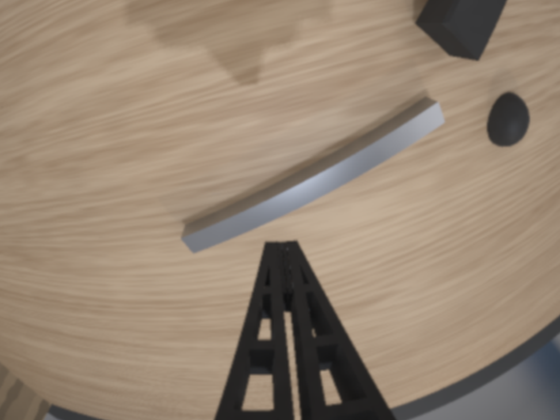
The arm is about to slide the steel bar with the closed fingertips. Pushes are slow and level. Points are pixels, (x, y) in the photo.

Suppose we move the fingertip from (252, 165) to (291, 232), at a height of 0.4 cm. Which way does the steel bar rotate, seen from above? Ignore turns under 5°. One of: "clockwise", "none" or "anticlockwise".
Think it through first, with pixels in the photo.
In the photo, it goes mostly down.
The center of mass is at (312, 182).
The push's line passes left of the center of mass.
Pushing down, left of the center of mass, turns it counterclockwise.
Answer: anticlockwise
